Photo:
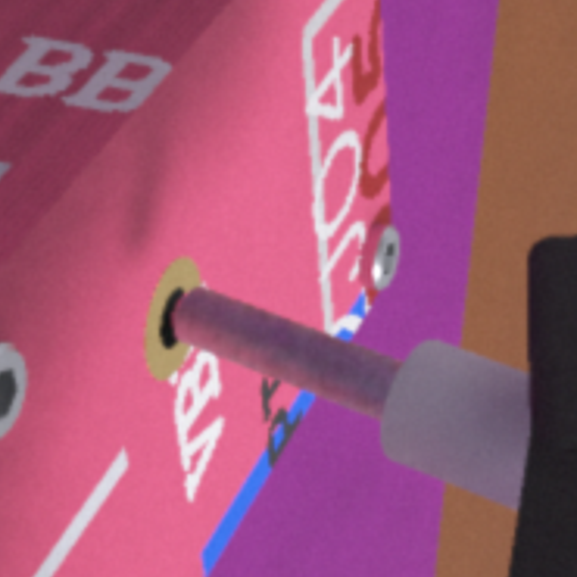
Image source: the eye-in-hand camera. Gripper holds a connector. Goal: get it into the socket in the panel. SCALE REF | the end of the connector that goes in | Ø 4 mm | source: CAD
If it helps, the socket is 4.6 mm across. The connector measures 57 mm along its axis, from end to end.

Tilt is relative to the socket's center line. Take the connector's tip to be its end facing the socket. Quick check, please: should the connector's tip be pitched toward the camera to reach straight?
Yes
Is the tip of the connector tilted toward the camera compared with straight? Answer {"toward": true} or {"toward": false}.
{"toward": false}
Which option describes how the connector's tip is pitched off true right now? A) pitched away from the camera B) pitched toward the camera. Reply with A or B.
A
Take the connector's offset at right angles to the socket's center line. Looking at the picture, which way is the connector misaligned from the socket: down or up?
Up
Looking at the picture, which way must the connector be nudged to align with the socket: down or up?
Down
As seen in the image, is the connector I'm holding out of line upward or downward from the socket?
upward
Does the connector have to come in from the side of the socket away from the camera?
No
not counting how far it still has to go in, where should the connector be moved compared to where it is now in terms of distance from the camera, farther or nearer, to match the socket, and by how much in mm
farther, 9.2 mm
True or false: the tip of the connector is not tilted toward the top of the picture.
False
